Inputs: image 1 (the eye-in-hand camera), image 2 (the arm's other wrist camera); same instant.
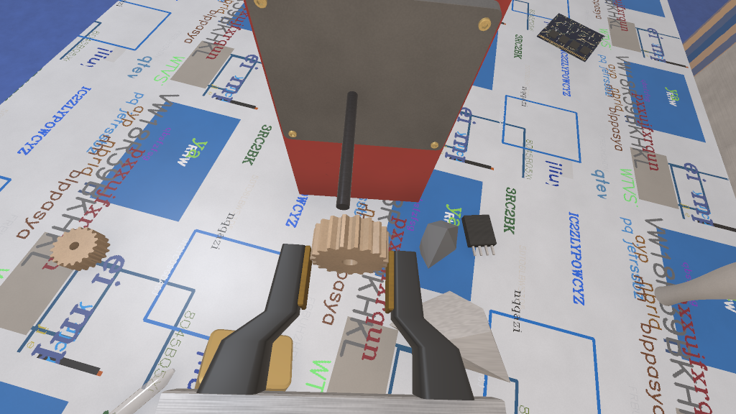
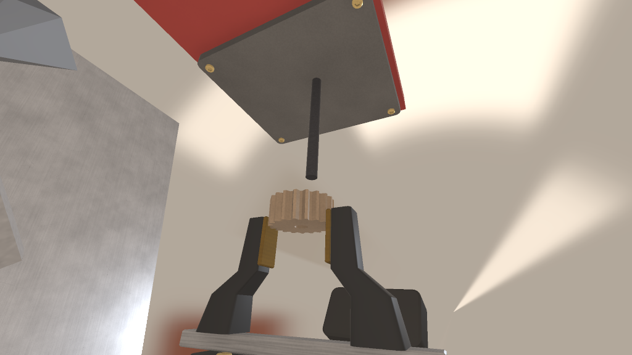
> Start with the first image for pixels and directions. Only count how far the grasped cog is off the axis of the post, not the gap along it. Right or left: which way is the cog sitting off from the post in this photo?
right
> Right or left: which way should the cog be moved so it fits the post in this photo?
left
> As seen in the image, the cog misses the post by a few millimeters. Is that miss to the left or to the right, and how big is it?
To the right, 4.1 mm
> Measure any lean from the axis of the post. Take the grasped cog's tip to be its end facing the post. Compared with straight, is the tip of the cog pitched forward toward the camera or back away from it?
The tip is pitched back away from the camera.
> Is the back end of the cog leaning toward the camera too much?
Yes
